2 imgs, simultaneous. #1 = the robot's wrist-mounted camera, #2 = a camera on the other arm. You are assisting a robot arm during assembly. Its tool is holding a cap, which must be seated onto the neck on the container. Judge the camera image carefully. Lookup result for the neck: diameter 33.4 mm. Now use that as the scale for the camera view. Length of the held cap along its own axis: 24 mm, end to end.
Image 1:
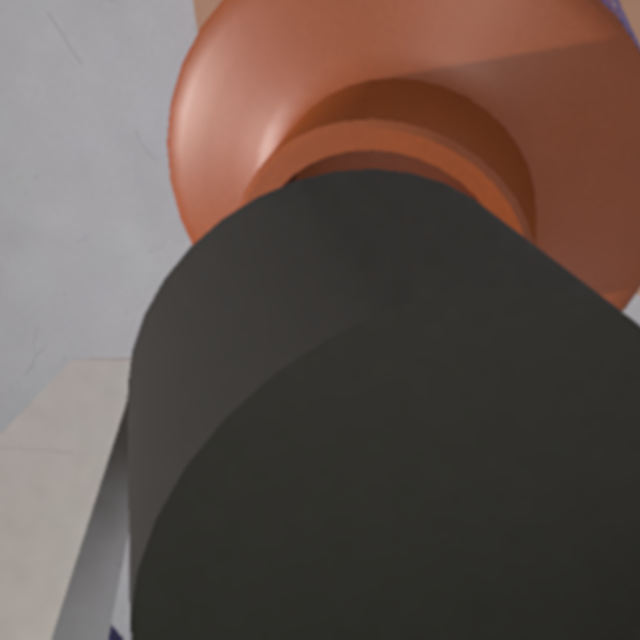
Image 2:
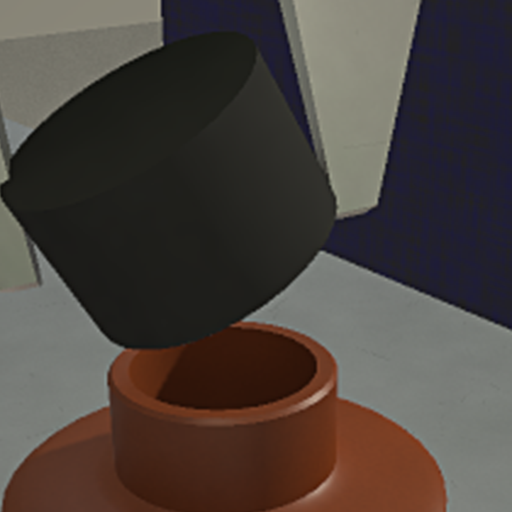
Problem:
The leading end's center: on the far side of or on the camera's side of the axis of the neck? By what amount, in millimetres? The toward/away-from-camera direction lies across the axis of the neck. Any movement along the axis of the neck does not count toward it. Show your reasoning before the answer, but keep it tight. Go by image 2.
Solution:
Image 2: leading end at (215, 256), neck at (223, 365)
Image 1: leading end at (350, 370), neck at (379, 266)
Let g be the gap along the axis, d the offset away from image 2's camera, and s the offset to the right in image 2
s ≈ -0.6 mm
In image 2 it looks 15.3 mm out along the axis: 0.9 g + 0.44 d = 15.3
In image 1 it looks 9.5 mm out along the axis: 0.54 g + 0.83 d + 0.16 s = 9.5
Solving: g = 16.6 mm, d = 0.7 mm
Final answer: 0.7 mm to the far side
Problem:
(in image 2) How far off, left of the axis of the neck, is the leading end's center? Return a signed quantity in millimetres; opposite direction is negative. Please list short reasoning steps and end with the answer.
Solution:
Leading end at (215, 256), neck at (223, 365)
Gap along the axis ≈ 16.6 mm
Pushed straight on, it lands at (219, 363)
Its miss has a component of 4.1 px left
Scale that way ≈ 6.89 px/mm
Offset = 4.1 / 6.89 = 0.6 mm
Final answer: 0.6
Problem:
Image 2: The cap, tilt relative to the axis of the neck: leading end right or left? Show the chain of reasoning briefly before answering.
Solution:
Leading end at (215, 256)
20 mm back along its center line: (140, 139)
If it were straight, that would be at (210, 114)
The difference has a component of 70.4 px left
At about 7.71 px/mm, that's 70.4 / 7.71 = 9.1 mm
Its rear end leans asin(9.1 / 20) = 27° that way, so its leading end points right
Final answer: right
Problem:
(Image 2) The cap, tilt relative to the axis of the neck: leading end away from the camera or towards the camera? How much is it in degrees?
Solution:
10° away
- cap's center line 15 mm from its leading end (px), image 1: (406, 478)
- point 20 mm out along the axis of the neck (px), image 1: (336, 387)
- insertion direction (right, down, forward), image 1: [0.17, -0.40, 0.90]
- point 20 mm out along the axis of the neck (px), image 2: (219, 235)
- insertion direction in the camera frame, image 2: [-0.02, 0.90, 0.44]
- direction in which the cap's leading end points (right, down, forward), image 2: [0.42, 0.70, 0.58]
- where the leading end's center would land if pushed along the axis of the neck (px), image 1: (383, 274)
